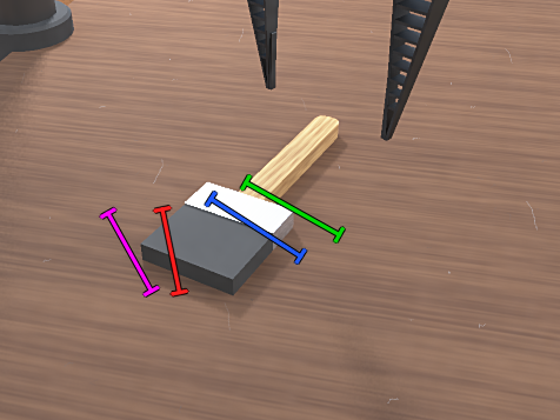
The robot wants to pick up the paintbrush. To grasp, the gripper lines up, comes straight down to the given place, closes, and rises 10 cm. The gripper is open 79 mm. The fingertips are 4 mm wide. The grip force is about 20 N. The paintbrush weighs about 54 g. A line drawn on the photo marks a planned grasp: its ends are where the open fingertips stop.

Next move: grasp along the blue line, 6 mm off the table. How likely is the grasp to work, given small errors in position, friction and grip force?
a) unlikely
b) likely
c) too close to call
a
